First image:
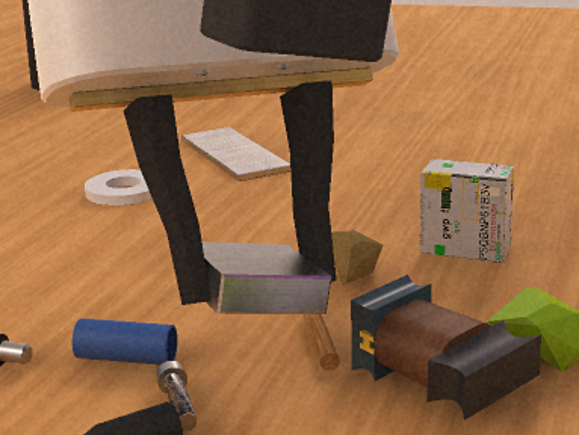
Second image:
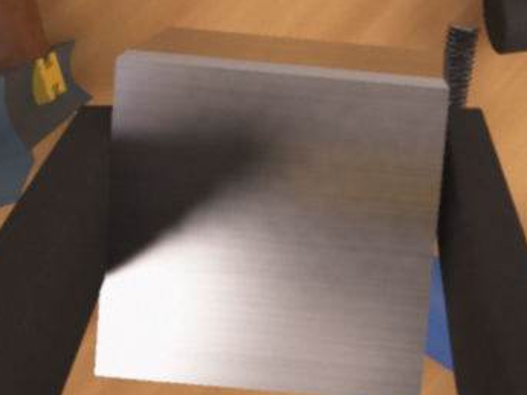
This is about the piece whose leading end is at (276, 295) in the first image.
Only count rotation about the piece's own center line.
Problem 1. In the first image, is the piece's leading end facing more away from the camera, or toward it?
Toward
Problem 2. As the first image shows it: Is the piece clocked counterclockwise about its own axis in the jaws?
No
